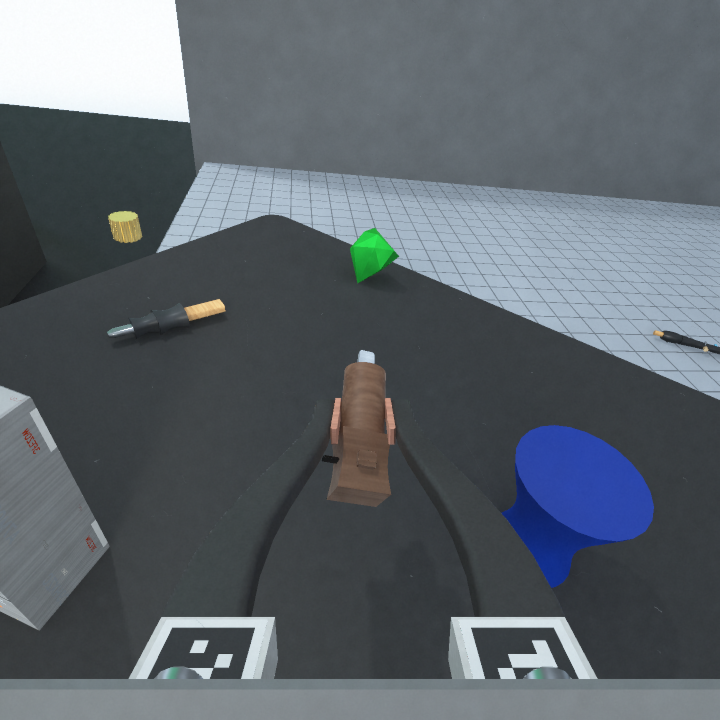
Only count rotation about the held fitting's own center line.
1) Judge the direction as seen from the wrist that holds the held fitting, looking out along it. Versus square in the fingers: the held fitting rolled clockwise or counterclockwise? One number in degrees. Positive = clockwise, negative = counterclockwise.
17.6
